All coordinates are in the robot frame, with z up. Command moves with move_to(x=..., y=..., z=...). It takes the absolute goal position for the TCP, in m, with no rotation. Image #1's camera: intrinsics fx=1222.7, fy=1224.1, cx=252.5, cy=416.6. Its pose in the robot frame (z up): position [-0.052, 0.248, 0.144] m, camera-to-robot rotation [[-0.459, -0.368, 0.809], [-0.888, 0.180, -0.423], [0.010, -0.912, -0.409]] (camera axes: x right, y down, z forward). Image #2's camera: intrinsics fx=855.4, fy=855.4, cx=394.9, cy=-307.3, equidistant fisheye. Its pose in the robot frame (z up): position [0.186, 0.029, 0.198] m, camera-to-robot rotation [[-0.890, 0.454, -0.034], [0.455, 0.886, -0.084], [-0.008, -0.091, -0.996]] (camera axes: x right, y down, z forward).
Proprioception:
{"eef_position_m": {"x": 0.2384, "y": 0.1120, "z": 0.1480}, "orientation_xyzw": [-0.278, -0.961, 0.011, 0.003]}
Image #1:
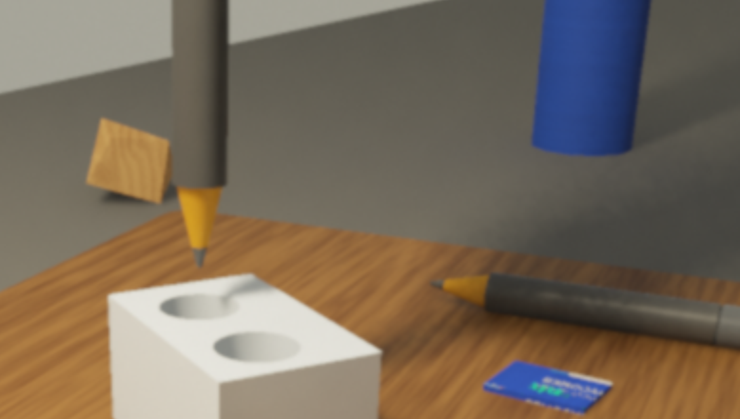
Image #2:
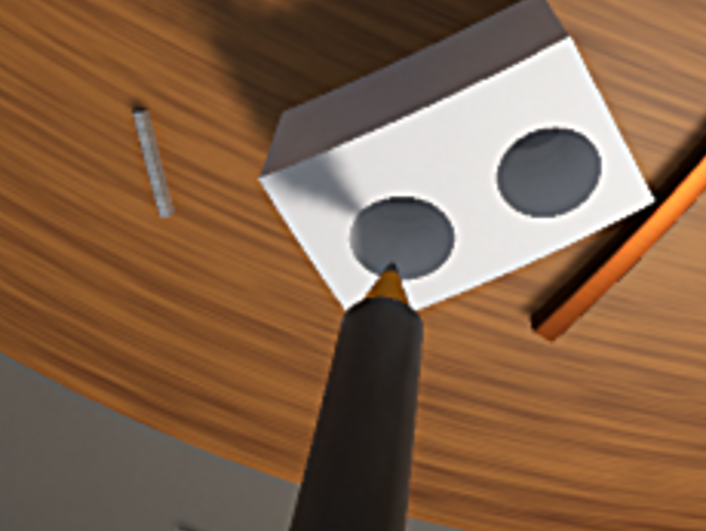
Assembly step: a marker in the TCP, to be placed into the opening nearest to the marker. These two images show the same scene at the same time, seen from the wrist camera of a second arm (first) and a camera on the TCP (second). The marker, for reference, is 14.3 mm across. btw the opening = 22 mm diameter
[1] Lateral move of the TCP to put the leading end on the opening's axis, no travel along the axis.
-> move_to(x=0.2367, y=0.1129, z=0.1480)
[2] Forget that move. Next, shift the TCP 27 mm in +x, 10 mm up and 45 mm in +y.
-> move_to(x=0.2654, y=0.1570, z=0.1580)
